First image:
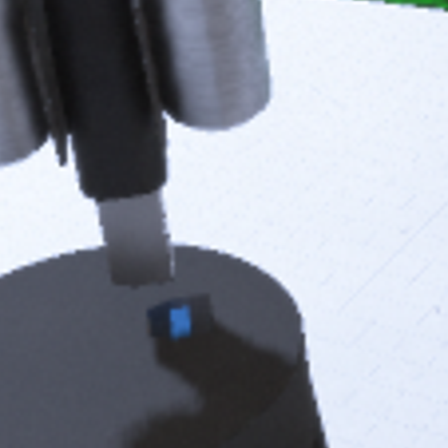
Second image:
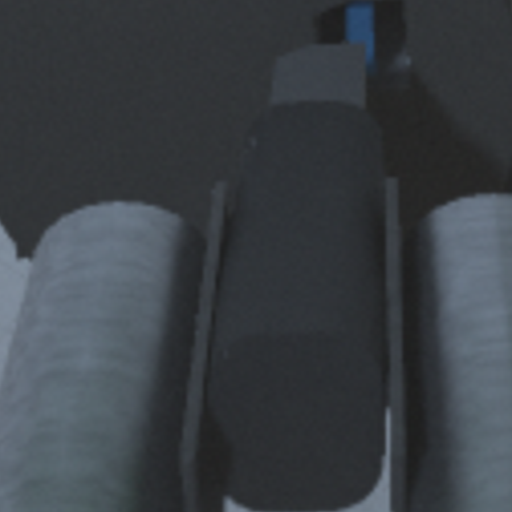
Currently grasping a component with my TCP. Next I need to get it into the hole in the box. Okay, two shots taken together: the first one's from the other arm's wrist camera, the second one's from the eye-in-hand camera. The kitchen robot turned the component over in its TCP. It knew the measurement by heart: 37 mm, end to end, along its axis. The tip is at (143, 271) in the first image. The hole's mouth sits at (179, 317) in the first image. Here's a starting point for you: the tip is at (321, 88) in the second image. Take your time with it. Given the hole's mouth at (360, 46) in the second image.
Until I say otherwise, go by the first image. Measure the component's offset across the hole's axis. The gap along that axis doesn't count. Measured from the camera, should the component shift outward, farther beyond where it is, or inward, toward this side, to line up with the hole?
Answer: Inward

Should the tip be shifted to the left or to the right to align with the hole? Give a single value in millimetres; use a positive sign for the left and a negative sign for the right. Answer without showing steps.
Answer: -3

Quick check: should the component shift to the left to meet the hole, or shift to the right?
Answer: It should shift to the right.

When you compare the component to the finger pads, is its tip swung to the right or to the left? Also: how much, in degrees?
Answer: 0°

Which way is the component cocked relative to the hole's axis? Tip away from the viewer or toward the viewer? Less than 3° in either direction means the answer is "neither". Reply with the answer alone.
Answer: Toward

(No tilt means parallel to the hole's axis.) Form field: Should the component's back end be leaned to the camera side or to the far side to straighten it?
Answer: The back end should be leaned 4° to the camera side.

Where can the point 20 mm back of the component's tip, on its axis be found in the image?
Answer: (113, 115)

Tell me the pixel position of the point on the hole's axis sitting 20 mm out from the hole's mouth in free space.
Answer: (151, 172)

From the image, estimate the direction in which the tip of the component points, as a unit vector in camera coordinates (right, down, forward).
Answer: [0.13, 0.86, 0.49]

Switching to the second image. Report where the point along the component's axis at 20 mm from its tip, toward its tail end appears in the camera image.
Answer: (310, 237)

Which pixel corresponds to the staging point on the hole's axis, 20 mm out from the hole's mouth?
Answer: (359, 193)

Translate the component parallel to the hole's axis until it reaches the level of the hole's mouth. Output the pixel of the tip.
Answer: (324, 43)

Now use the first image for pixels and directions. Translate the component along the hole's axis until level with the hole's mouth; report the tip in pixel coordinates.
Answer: (153, 319)

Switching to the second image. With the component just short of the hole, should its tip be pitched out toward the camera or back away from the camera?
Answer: Out toward the camera

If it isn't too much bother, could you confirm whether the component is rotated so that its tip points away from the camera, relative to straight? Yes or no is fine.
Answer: Yes
